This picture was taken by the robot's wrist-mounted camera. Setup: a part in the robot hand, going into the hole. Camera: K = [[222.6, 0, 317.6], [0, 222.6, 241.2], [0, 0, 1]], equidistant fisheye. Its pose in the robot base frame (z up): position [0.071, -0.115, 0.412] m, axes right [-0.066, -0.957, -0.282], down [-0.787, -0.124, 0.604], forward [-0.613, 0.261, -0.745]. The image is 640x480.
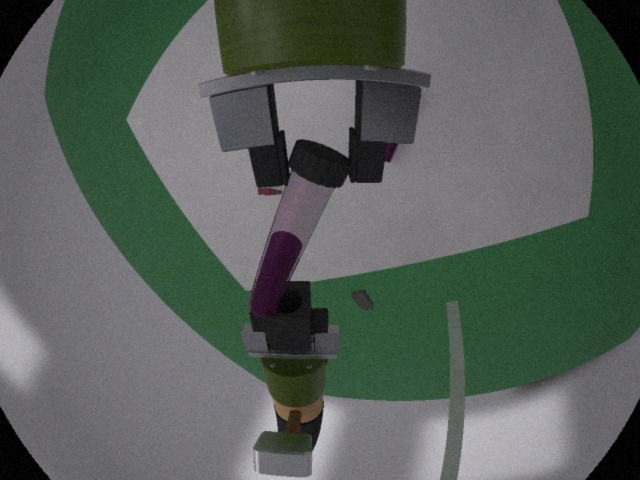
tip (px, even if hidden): (261, 306)
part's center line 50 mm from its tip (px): (278, 261)
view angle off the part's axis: 34°
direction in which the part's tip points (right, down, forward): [-0.38, 0.73, 0.57]
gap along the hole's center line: 3.8 mm
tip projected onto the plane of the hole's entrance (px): (262, 308)
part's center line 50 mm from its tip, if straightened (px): (247, 256)
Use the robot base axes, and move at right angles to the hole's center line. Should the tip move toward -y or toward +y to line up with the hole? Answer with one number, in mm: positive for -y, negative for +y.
14.1
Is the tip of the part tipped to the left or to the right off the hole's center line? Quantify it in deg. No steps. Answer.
left, 21°
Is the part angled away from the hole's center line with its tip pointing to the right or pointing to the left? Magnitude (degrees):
left, 21°
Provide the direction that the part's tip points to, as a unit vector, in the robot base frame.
[-0.90, 0.42, 0.13]
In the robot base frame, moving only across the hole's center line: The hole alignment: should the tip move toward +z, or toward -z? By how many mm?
-z, 14.6 mm
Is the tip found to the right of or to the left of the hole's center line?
left
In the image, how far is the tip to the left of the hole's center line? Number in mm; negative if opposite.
19.9
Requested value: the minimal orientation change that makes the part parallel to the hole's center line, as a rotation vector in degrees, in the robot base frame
[0, -6, 21]
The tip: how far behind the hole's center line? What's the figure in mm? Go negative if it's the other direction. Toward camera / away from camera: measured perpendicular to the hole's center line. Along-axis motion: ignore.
-3.9
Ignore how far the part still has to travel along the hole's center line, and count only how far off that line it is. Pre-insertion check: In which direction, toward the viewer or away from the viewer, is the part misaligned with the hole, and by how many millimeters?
Toward the viewer, 3.9 mm
